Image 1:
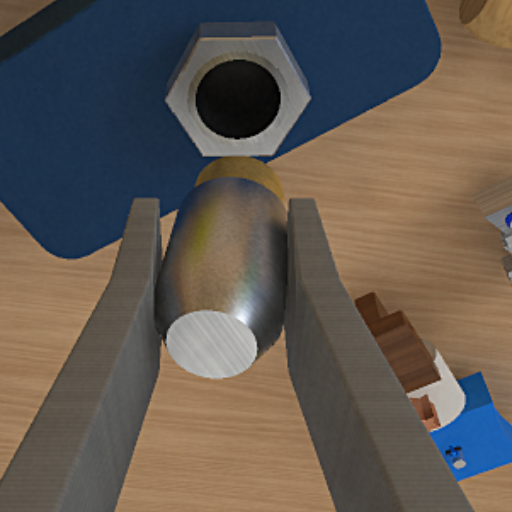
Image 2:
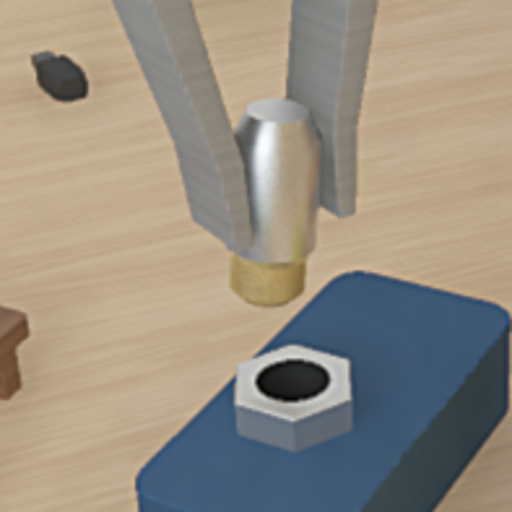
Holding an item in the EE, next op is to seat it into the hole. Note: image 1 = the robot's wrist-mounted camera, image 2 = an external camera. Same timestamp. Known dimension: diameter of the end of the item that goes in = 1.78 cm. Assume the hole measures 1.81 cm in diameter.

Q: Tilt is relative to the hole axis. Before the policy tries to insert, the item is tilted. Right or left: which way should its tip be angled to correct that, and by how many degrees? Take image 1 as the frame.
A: Left, 6.9 degrees

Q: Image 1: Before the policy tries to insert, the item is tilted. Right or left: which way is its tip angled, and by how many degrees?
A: Right, 6.9 degrees

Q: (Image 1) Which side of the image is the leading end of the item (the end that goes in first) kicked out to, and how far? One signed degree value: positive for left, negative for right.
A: -6.9°

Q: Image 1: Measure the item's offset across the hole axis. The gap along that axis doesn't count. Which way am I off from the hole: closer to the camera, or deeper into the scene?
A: Deeper into the scene.

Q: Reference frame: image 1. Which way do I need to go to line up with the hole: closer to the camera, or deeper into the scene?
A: Closer to the camera.

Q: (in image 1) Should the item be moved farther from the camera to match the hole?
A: No
